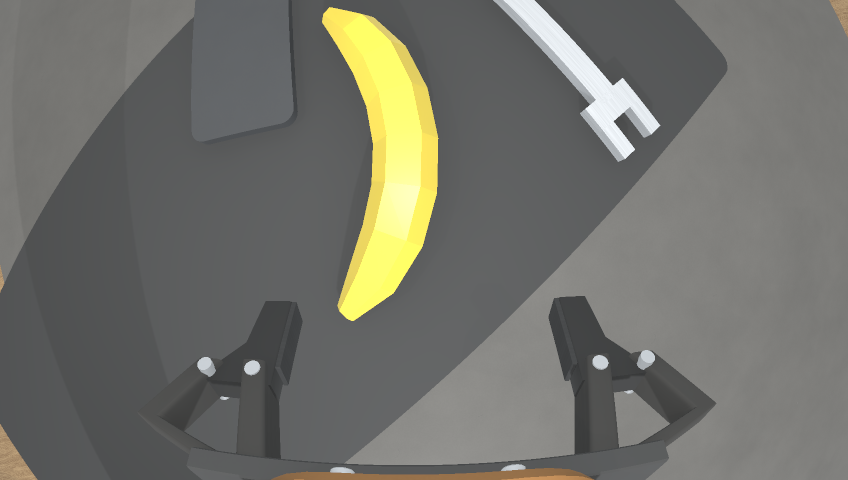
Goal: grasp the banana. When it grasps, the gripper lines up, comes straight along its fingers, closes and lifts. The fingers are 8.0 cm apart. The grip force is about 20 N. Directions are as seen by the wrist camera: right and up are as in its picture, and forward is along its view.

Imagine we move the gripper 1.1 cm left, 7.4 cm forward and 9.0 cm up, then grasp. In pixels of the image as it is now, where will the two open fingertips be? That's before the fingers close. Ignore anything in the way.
(323, 107) and (481, 103)

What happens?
The fingers miss it, and close on air.
